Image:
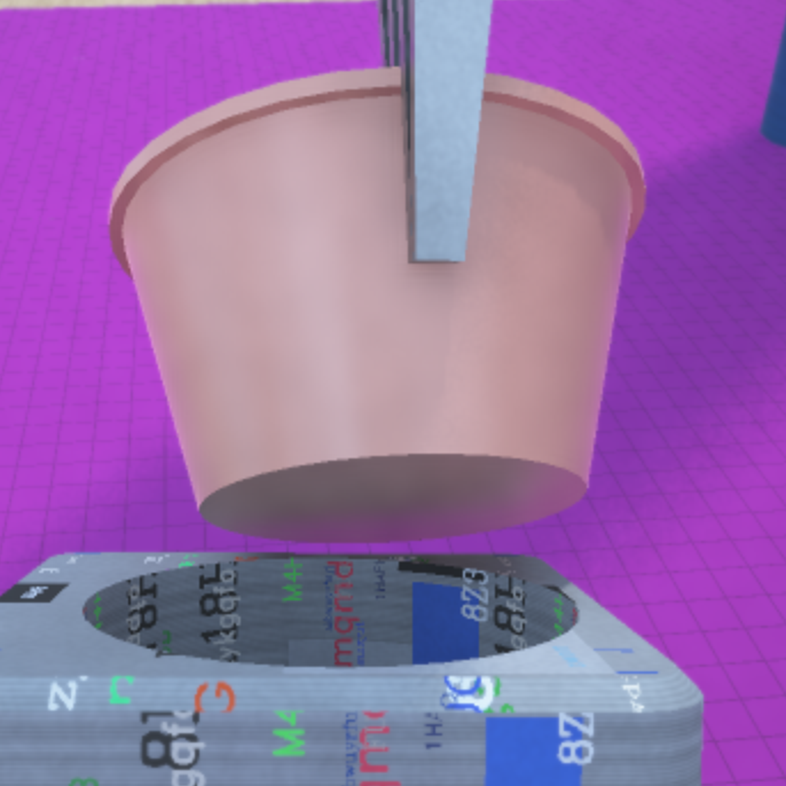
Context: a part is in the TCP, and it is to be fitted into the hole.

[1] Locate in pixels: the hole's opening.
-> (329, 600)
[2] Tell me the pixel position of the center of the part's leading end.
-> (391, 506)
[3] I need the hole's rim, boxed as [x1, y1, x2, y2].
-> [83, 558, 577, 666]
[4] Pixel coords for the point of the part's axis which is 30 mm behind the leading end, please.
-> (375, 257)
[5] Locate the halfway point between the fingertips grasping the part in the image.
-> (429, 264)
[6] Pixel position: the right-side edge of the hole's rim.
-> (574, 604)
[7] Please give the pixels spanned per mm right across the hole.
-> 10.3
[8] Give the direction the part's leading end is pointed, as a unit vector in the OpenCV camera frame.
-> [0.04, 0.96, -0.29]
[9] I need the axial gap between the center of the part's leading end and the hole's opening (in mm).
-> 7.5 mm
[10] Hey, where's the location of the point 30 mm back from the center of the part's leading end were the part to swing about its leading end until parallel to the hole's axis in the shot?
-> (394, 229)
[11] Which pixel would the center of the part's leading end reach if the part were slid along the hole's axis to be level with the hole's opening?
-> (390, 573)
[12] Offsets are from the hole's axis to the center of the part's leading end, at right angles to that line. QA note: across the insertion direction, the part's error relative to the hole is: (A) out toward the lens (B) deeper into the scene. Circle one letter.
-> B
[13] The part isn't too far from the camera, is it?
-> Yes, it is.
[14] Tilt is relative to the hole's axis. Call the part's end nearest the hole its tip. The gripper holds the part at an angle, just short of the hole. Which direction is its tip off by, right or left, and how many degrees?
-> Right, 3.6 degrees
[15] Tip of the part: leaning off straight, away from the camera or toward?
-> Toward
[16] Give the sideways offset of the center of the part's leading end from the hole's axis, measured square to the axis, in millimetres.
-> 15.7 mm
